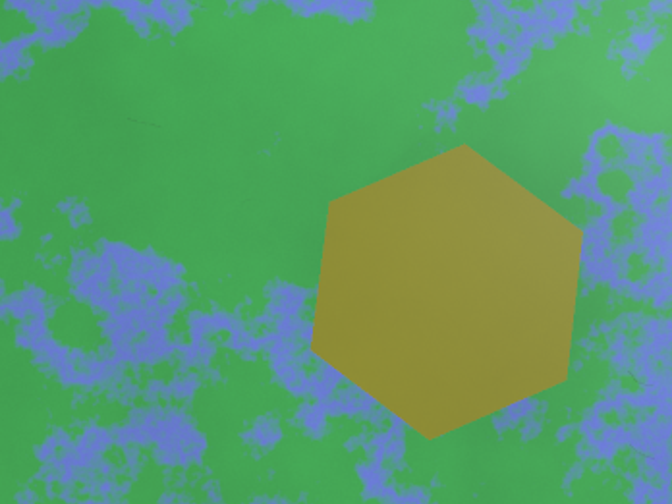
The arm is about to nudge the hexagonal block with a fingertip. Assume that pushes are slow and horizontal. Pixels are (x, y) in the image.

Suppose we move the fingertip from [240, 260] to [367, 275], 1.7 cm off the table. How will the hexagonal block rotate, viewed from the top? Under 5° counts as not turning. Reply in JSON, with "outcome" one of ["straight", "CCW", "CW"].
{"outcome": "straight"}
